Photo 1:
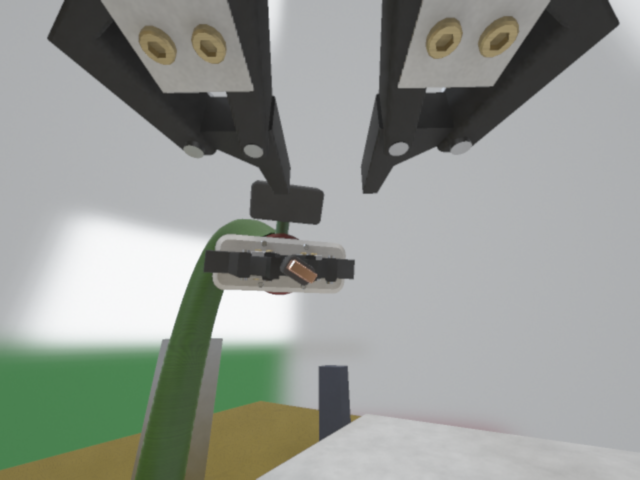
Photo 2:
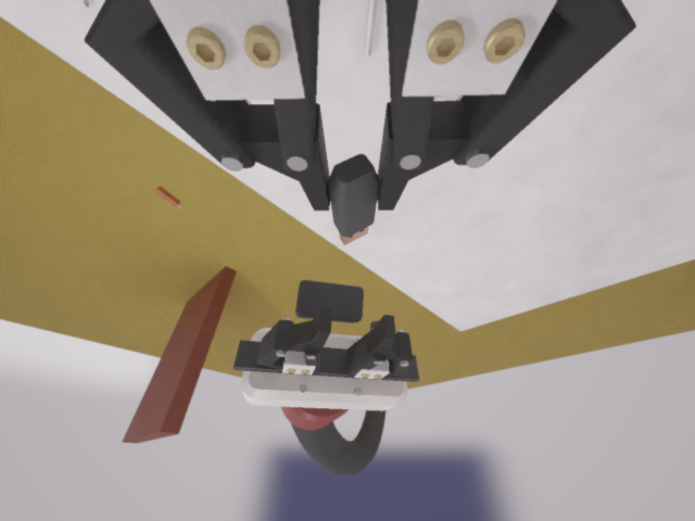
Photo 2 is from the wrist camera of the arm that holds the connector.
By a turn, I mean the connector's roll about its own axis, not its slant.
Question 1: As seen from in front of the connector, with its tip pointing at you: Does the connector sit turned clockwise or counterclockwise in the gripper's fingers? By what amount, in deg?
29° clockwise

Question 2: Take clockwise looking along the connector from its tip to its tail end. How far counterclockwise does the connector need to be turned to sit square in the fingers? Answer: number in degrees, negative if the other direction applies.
29

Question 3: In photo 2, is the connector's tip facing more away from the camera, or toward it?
away
